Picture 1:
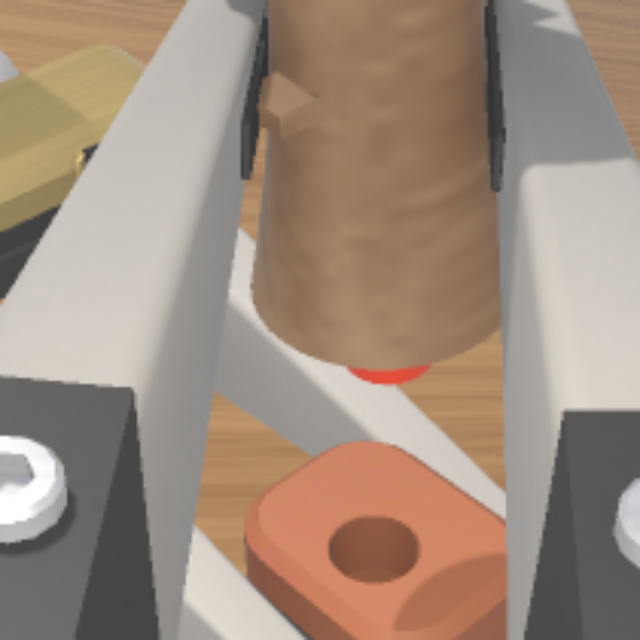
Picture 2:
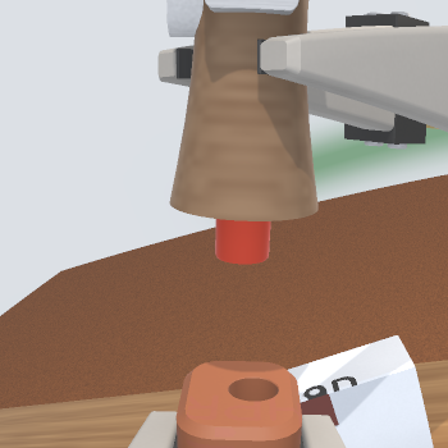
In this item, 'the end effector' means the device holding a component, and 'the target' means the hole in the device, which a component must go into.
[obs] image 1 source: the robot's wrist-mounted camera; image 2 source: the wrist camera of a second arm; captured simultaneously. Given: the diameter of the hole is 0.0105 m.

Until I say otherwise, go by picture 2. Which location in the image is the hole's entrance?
(253, 388)
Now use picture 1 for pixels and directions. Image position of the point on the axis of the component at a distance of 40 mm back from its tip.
(376, 21)
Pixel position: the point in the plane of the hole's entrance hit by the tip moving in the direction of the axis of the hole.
(385, 530)
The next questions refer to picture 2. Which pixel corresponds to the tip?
(241, 256)
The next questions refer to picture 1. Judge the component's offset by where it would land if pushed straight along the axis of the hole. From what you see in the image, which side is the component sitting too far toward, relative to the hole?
The right
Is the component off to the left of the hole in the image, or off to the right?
It's off to the right.
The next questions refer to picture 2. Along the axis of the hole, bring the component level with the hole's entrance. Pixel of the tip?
(239, 390)
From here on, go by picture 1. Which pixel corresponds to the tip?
(388, 353)
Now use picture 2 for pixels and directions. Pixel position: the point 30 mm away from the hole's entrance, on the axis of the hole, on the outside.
(256, 249)
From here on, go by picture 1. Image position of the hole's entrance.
(374, 547)
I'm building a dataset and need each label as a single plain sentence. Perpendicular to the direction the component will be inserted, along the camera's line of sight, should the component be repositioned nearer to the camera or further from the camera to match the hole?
It should be repositioned nearer to the camera.
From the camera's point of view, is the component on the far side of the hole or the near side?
The far side
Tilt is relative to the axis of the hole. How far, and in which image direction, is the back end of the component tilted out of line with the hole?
2° to the left
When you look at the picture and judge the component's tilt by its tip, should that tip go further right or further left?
The tip should go further left.
